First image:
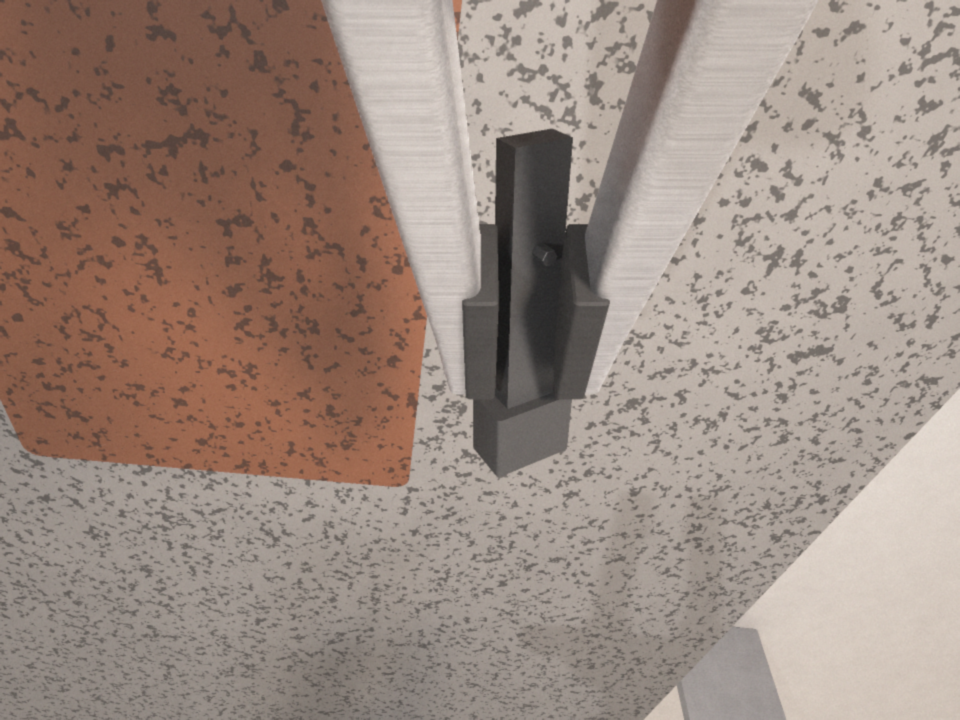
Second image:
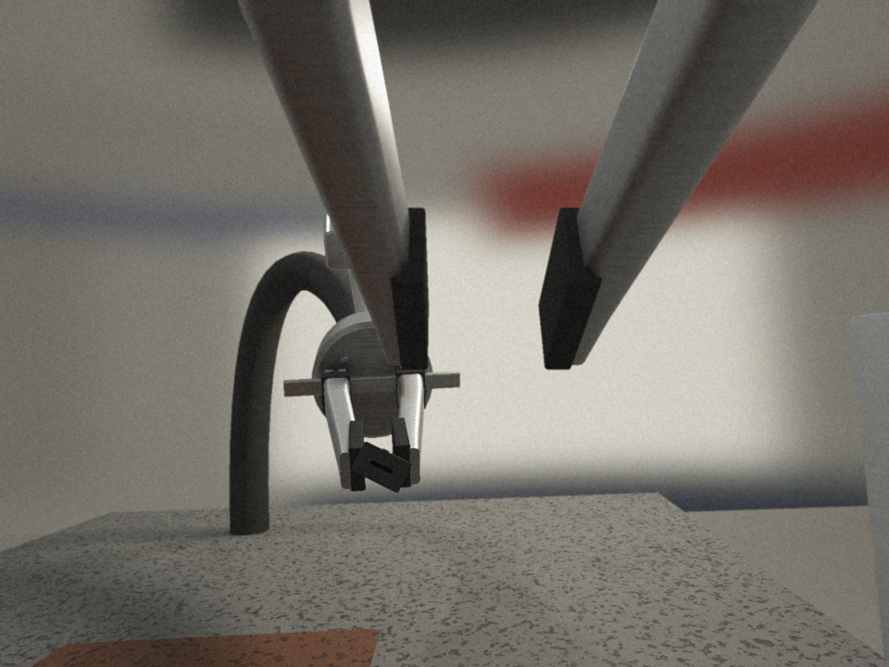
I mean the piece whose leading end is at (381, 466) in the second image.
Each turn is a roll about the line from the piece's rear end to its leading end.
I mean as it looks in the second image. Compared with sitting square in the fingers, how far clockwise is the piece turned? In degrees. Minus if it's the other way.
30

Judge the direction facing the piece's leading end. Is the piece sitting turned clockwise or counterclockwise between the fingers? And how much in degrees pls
clockwise, 30°

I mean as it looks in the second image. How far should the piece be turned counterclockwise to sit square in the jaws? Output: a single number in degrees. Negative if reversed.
30
